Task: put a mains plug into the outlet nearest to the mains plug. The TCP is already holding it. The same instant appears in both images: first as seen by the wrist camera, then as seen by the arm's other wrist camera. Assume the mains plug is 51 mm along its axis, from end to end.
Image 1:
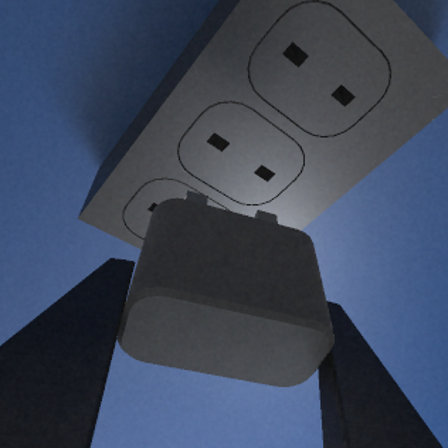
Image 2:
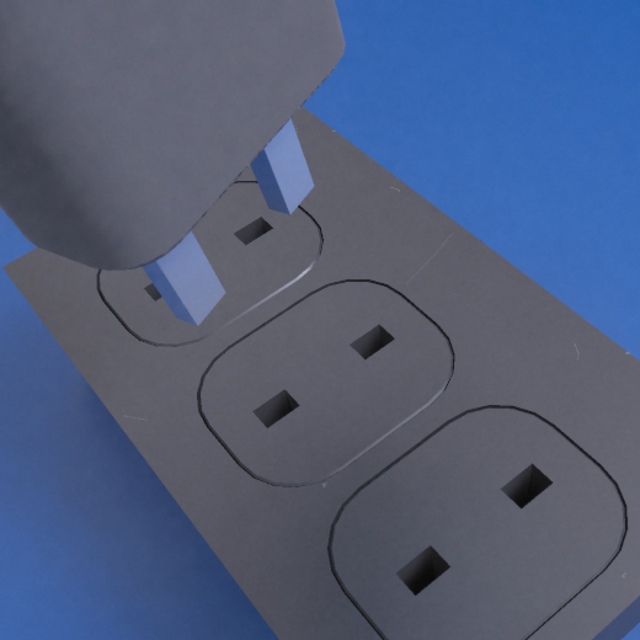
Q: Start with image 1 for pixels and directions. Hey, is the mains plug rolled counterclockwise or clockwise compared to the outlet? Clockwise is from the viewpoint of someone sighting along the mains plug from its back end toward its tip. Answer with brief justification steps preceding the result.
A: Across its tip, its midline runs from (185,194) to (274,218)
Matched to the outlet, that would run from (192,182) to (266,229)
So it's rolled about 20° counterclockwise
Answer: Counterclockwise

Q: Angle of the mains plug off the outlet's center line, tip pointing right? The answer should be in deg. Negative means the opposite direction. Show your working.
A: Tip at (231,207)
50 mm back along its center line: (227,341)
If it were straight, that would be at (229,355)
The difference has a component of 1.7 px left
At about 4.71 px/mm, that's 1.7 / 4.71 = 0.4 mm
Its back end leans asin(0.4 / 50) = 0° that way
Answer: 0

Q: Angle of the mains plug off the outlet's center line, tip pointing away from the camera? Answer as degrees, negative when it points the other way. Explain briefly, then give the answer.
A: If it were straight, the mains plug would be seen about 40° from end-on
It's seen about 34° from end-on
Its back end leans 40 - 34 = 6° toward the camera, so its tip points away from the camera
Answer: 6

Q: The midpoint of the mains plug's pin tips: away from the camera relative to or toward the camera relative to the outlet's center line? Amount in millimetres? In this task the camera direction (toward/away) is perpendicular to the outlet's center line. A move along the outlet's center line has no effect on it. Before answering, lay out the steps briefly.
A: Image 1: tip at (231,207), outlet at (242,158)
Image 2: tip at (249,251), outlet at (325,374)
Let g be the gap along the axis, d the offset away from image 1's camera, and s the offset to the right in image 1
s ≈ -3.8 mm
In image 1 it looks 14.7 mm out along the axis: 0.55 g + 0.83 d + 0.02 s = 14.7
In image 2 it looks 19.3 mm out along the axis: 0.62 g - 0.37 d + 0.69 s = 19.3
Solving: g = 33.0 mm, d = -4.0 mm
Answer: Toward, 4.0 mm

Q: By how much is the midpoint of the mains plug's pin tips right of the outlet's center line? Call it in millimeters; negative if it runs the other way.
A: -3.8

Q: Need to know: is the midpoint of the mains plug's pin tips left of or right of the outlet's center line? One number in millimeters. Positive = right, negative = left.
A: -3.8

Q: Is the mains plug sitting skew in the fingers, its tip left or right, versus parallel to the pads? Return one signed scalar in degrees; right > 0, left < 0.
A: 2
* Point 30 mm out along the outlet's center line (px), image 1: (243,210)
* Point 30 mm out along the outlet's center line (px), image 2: (288,250)
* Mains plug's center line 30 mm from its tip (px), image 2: (145,37)
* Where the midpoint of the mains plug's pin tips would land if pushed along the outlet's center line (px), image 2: (298,388)
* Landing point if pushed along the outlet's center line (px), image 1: (231,149)
